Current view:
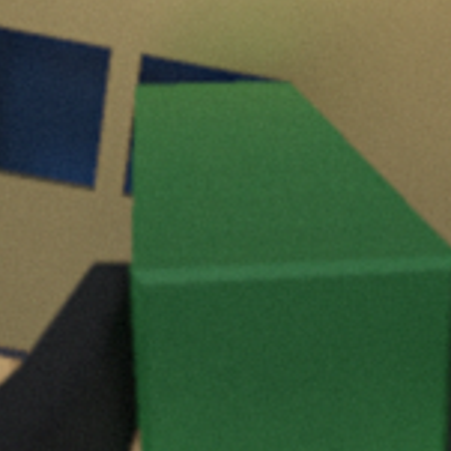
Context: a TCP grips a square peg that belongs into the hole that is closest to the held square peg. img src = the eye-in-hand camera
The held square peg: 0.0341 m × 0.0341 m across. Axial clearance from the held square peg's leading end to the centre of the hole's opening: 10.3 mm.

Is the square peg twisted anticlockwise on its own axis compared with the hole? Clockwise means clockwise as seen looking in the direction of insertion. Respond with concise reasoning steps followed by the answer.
Across its tip, its midline runs from [144, 160] to [284, 155]
Matched to the hole, that would run from [145, 147] to [283, 168]
So it's rolled about 11° anticlockwise
So: yes

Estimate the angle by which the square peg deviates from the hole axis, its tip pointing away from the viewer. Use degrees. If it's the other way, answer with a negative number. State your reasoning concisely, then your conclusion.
Tip at [215, 158]
50 mm back along its center line: [235, 218]
If it were straight, that would be at [195, 238]
The difference has a component of 28.0 px toward the viewer
At about 5.18 px/mm, that's 28.0 / 5.18 = 5.4 mm
Its tail end leans asin(5.4 / 50) = 6° that way, so its tip points away from the viewer
So: 6

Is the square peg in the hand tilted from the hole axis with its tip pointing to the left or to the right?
left

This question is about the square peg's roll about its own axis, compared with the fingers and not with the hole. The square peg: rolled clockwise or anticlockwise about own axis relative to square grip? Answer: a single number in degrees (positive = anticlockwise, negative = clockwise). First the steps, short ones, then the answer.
Across its tip, its midline runs from [144, 160] to [284, 155]
Square in the fingers, that would run from [144, 160] to [284, 156]
So it's rolled about 0°
So: 0
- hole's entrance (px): [204, 140]
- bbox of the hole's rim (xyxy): [121, 52, 292, 222]
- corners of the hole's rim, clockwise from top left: [140, 52], [292, 81], [264, 222], [121, 196]
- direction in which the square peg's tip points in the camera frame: [-0.14, -0.32, 0.94]
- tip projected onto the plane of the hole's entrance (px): [218, 145]
